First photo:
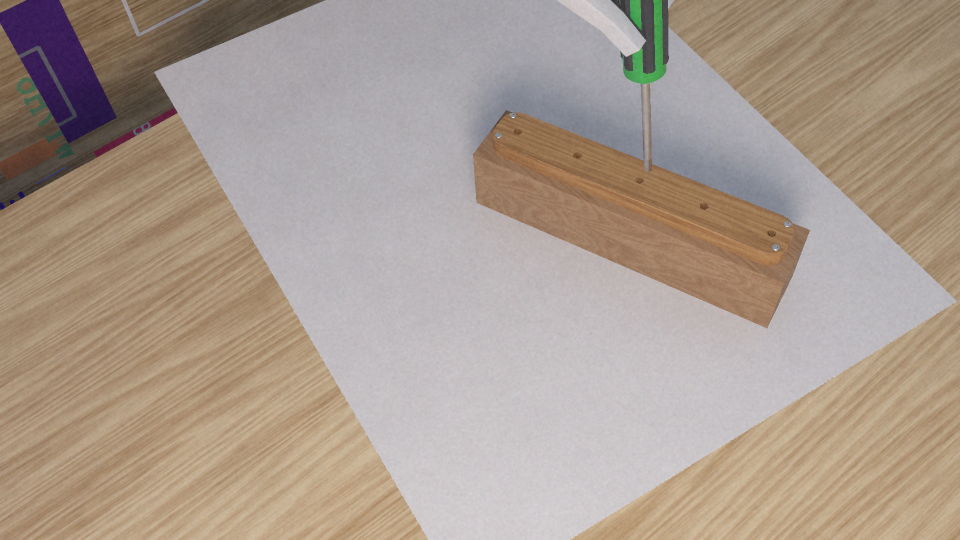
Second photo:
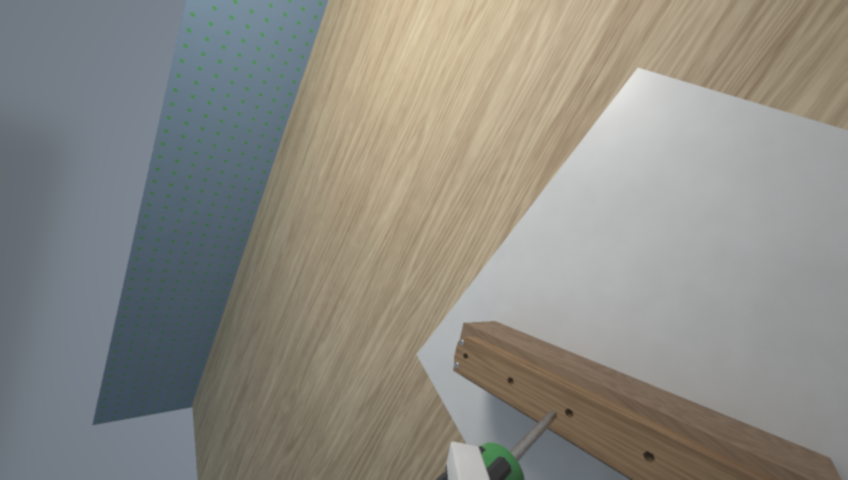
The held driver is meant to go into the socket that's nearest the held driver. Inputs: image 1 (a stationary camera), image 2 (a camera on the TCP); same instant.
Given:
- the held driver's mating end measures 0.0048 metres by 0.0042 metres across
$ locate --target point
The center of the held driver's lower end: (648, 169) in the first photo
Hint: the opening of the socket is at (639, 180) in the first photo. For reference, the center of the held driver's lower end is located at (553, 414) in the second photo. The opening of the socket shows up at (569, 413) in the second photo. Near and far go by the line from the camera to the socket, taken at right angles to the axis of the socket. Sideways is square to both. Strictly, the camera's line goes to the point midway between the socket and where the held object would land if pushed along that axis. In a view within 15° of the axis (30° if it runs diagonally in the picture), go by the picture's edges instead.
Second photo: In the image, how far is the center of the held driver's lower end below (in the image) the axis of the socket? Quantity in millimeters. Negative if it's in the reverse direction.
-3
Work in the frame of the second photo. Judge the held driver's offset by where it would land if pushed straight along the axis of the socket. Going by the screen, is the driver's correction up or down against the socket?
The correction is down on the screen.
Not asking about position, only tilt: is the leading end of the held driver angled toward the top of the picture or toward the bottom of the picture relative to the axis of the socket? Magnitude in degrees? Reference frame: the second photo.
up, 7°
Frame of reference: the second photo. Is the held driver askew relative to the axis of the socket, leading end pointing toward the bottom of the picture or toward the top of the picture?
up
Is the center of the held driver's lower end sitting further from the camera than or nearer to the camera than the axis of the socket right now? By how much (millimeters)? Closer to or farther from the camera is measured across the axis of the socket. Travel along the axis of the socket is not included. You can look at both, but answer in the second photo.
further, 3 mm
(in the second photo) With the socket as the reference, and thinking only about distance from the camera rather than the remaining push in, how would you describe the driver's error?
Further from the camera than the target
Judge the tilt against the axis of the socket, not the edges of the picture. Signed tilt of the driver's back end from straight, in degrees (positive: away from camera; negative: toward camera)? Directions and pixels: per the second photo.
-4°
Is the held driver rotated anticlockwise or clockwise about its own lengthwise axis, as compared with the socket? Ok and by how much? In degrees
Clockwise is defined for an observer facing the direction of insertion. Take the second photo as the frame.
Unclear from this view: probably between 26° clockwise and 4° anticlockwise. I'd look again from closer, or from another side.
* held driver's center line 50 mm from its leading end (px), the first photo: (646, 102)
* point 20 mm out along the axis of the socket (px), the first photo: (642, 157)
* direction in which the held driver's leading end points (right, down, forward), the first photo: [0.15, 0.62, 0.77]
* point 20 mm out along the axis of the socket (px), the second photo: (554, 421)
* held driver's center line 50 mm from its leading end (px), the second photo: (520, 449)
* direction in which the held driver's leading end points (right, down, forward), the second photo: [0.62, 0.11, 0.78]
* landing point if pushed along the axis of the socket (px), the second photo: (561, 409)
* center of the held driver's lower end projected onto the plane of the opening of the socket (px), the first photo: (646, 182)
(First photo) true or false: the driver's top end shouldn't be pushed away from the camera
true
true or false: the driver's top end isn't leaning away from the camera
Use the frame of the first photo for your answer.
false
